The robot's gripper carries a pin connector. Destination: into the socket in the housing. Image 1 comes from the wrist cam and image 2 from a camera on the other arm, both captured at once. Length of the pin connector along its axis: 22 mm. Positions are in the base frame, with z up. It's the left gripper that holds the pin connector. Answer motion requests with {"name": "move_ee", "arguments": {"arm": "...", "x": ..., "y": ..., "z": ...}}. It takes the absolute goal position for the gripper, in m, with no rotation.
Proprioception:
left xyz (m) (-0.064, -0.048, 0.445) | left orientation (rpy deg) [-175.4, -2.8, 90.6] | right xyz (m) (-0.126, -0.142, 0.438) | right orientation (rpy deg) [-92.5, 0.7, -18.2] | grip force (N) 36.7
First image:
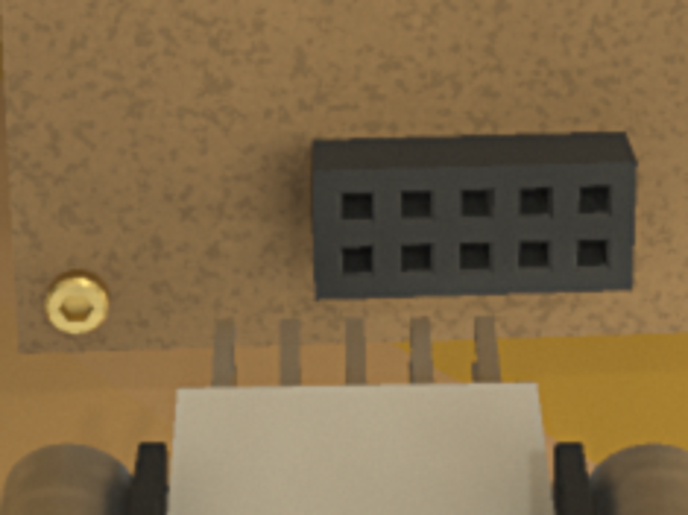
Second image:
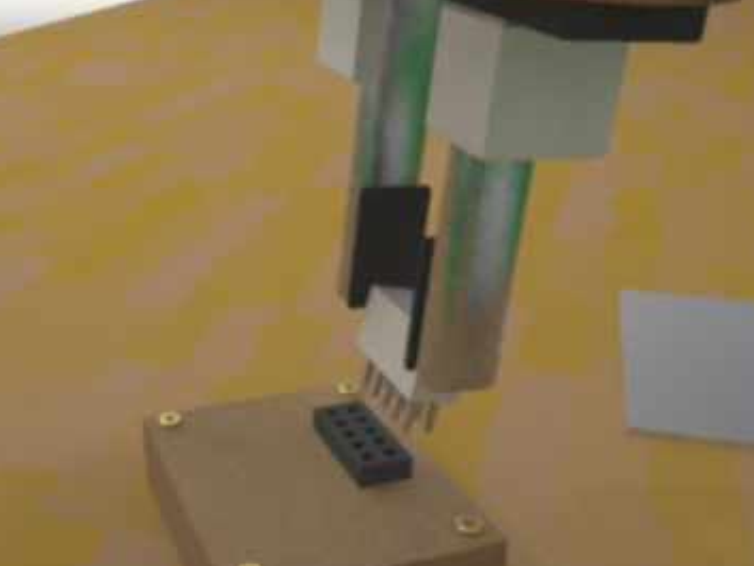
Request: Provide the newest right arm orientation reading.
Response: [-92.5, 0.7, -18.2]

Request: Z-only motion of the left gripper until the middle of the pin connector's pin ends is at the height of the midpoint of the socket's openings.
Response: {"name": "move_ee", "arguments": {"arm": "left", "x": -0.064, "y": -0.048, "z": 0.434}}
